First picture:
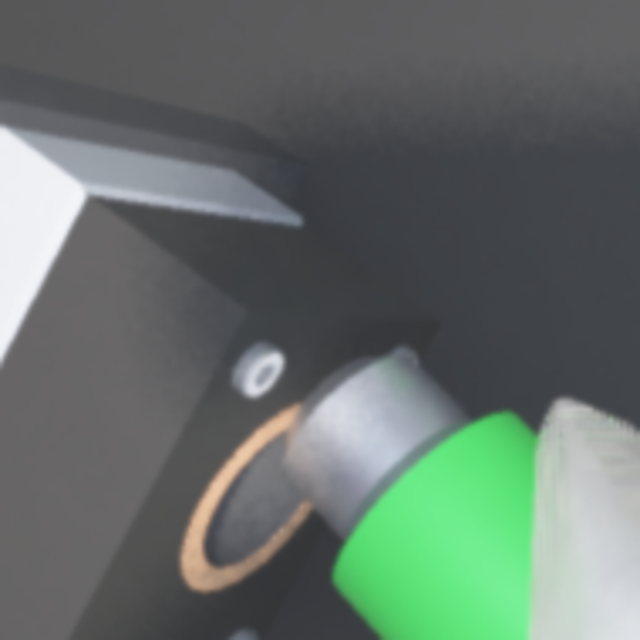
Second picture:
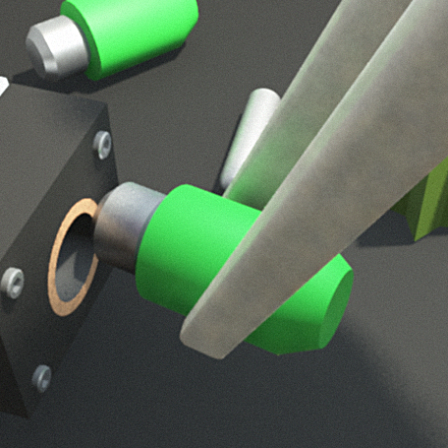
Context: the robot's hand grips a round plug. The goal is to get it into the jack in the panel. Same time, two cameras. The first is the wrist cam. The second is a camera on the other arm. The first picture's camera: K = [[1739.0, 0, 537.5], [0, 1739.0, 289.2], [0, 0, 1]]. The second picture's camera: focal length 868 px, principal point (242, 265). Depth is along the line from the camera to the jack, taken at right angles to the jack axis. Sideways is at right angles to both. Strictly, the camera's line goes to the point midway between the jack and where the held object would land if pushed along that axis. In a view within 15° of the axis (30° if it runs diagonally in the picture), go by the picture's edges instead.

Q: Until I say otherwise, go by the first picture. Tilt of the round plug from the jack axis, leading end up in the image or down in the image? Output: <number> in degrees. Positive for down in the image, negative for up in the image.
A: -10

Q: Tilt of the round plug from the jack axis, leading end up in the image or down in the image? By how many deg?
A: up, 10 degrees
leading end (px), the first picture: (334, 400)
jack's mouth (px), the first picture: (266, 495)
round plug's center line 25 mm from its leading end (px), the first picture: (507, 586)
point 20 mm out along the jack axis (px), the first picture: (420, 614)
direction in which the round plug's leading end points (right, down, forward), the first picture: [-0.68, -0.66, 0.32]
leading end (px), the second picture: (107, 218)
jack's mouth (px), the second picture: (76, 257)
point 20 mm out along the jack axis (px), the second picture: (176, 282)
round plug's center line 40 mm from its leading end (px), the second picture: (292, 291)
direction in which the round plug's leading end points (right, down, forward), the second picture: [-0.88, -0.35, 0.31]
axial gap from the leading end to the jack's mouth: 1 mm
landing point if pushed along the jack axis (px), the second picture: (101, 217)
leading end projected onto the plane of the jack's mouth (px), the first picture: (325, 394)

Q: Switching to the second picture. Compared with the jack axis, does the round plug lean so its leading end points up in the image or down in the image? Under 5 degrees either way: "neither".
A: up
